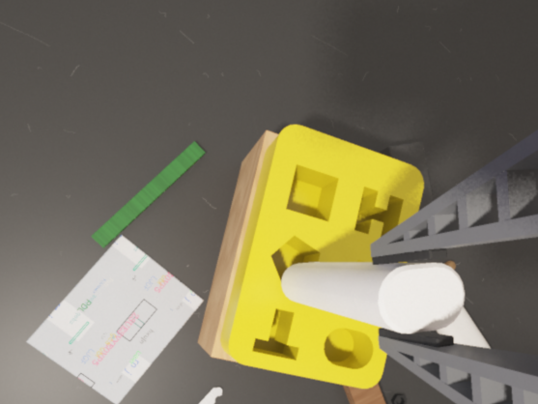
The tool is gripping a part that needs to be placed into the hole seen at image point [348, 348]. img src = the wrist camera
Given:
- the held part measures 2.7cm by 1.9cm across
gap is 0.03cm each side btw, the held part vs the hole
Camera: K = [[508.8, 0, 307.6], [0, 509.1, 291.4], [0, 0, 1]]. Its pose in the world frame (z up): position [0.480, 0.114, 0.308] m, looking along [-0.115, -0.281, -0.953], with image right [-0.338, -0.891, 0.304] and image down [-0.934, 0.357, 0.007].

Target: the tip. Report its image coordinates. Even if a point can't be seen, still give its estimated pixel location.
(307, 282)
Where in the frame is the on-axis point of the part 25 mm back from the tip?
(323, 284)
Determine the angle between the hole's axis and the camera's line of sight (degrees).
23.2°
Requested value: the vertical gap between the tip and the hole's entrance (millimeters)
1.7 mm
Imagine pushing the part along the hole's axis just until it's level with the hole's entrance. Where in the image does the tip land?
(306, 282)
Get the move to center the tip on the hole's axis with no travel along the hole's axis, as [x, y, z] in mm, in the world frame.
[-39.8, -9.3, 0.0]
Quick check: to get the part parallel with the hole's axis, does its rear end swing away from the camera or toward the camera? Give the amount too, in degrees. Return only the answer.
Away, 0.7°
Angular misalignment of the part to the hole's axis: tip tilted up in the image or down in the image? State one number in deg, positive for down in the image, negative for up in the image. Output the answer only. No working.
-3.0
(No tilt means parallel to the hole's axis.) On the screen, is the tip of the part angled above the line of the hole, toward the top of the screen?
Yes
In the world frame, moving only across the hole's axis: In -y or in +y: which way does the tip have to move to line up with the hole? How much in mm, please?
-y, 9.3 mm
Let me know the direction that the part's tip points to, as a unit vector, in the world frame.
[0.04, -0.04, -1.00]
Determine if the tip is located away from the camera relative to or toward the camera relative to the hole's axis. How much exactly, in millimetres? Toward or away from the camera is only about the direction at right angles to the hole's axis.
Toward, 27.9 mm
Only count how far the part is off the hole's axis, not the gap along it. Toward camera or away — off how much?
27.9 mm toward the camera.
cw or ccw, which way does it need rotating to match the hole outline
cw
